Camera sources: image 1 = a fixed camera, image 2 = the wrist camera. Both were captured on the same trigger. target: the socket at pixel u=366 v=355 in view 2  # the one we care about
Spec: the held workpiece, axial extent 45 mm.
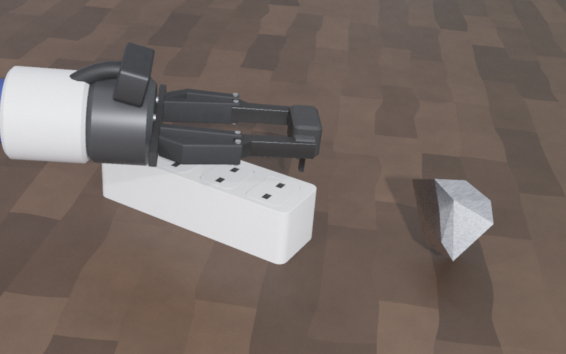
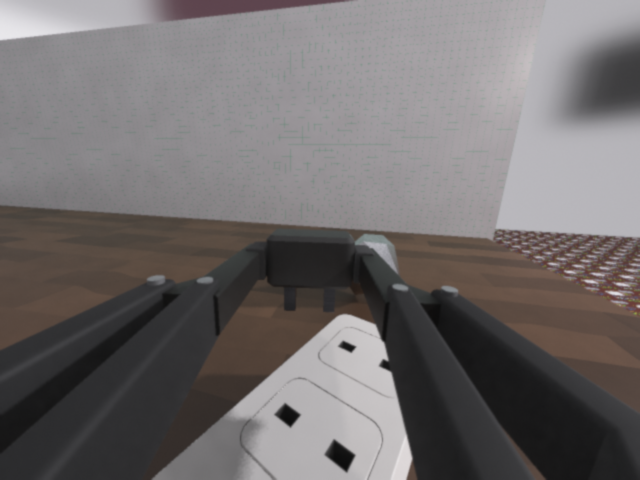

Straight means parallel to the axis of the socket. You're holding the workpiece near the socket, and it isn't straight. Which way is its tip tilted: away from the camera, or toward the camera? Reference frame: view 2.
toward
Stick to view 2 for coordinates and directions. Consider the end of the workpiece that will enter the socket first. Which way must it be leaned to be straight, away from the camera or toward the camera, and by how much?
Away from the camera, 2°
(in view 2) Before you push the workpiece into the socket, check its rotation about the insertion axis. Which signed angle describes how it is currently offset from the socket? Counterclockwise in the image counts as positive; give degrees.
+34°
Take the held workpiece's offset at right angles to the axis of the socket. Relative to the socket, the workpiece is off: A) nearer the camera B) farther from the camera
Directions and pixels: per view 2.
B
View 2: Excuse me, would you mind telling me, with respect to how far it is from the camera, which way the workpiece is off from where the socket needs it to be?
Too far from the camera
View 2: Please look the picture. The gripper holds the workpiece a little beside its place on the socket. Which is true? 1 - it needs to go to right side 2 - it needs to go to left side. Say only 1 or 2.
1
